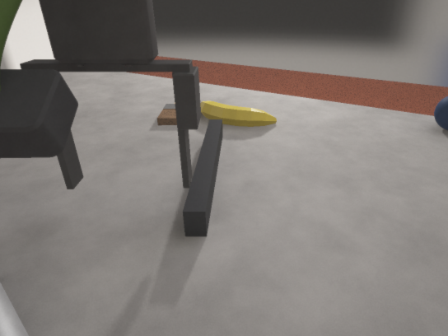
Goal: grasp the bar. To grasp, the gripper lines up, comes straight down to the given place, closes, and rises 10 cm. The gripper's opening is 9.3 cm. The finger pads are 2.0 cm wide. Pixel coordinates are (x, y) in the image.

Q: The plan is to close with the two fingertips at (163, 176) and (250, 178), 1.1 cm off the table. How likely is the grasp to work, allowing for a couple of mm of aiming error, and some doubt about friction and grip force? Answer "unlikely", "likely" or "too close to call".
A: likely
